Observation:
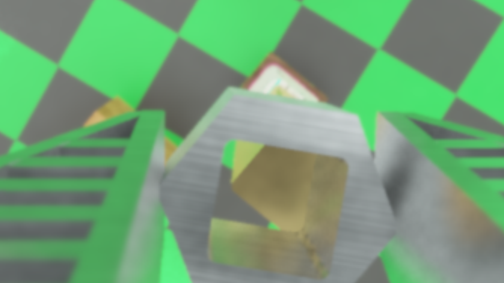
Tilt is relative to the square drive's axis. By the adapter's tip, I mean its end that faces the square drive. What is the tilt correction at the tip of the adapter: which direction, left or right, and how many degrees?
Right, 3°
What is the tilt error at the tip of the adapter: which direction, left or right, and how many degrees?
Left, 3°
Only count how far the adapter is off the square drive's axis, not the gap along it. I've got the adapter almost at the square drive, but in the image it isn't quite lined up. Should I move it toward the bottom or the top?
bottom
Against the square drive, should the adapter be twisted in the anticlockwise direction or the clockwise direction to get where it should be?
clockwise
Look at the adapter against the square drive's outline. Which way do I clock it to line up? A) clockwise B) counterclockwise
A
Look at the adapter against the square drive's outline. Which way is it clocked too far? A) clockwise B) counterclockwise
B
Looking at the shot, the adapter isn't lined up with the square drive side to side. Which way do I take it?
Right
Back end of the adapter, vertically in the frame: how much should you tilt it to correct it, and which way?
4°, down
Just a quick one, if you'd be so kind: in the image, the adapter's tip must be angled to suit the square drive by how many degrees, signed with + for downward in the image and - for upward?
-4°
